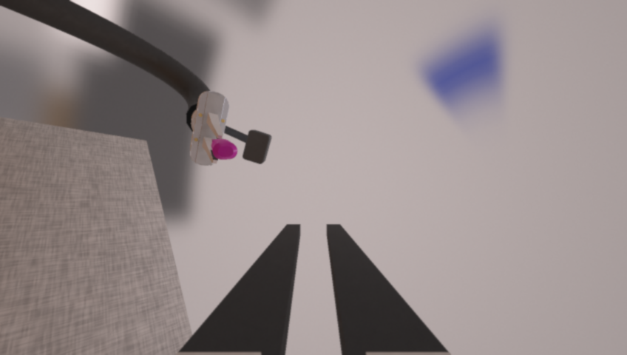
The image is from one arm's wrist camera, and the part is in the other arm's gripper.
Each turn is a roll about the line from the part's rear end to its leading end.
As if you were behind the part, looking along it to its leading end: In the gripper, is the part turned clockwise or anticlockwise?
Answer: Clockwise

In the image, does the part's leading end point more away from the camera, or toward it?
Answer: Toward

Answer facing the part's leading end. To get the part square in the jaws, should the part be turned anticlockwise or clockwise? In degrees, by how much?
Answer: 15 degrees clockwise

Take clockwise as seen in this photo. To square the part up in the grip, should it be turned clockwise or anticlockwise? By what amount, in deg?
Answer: 15 degrees clockwise

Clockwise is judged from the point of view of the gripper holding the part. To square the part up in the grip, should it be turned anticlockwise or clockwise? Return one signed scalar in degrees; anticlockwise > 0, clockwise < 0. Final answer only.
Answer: 15
